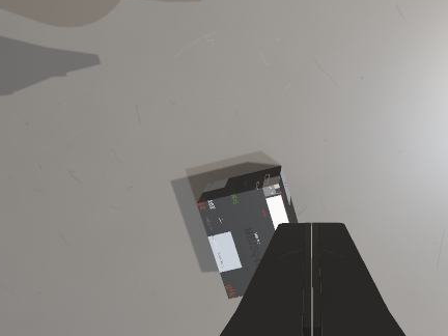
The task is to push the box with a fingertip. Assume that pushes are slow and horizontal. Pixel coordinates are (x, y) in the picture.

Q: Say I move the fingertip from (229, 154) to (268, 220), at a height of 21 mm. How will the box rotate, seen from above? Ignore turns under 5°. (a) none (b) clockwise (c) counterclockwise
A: b

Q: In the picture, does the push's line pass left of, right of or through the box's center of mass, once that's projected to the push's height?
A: Right of it

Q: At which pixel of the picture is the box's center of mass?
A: (255, 230)

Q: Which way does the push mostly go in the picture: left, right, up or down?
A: down
